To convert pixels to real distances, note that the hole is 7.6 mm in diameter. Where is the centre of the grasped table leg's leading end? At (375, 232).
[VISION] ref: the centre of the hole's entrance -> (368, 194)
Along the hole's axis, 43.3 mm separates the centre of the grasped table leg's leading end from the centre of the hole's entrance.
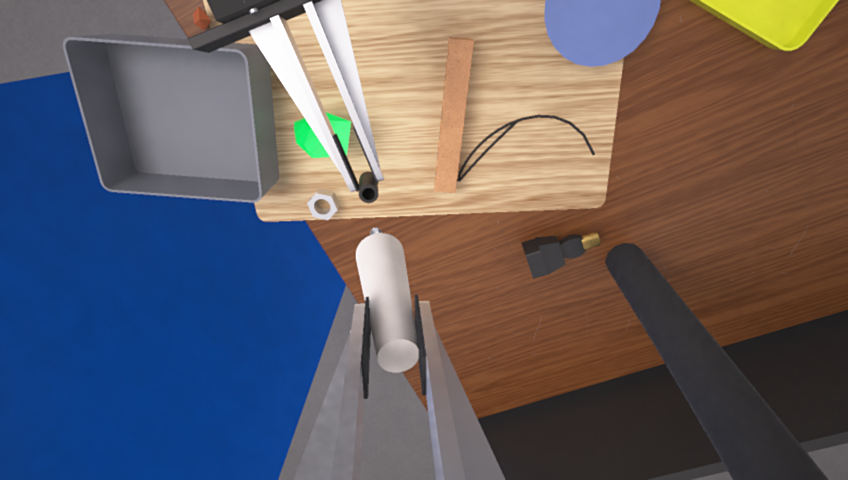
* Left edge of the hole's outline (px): (361, 194)
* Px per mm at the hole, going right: 1.8
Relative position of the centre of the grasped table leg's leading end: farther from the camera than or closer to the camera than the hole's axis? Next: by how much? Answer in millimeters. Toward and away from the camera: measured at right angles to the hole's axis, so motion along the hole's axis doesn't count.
5 mm farther
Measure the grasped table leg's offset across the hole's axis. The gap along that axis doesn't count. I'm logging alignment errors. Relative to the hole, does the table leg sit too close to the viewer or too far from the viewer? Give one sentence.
It sits too far from the viewer.
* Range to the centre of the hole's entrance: 26.3 cm
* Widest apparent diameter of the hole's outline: 13 px
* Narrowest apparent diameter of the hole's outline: 12 px
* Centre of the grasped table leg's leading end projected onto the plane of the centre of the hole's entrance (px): (374, 202)
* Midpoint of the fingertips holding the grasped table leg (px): (392, 312)
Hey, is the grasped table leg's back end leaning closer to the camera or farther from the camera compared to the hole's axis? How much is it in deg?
1.5° farther
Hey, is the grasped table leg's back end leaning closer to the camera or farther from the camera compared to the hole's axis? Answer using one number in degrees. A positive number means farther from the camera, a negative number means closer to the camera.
1.5
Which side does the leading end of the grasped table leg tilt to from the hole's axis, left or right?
Left
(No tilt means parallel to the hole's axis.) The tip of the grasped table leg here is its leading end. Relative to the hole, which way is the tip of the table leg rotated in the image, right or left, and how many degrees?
Left, 3.3 degrees
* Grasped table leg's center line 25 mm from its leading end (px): (380, 256)
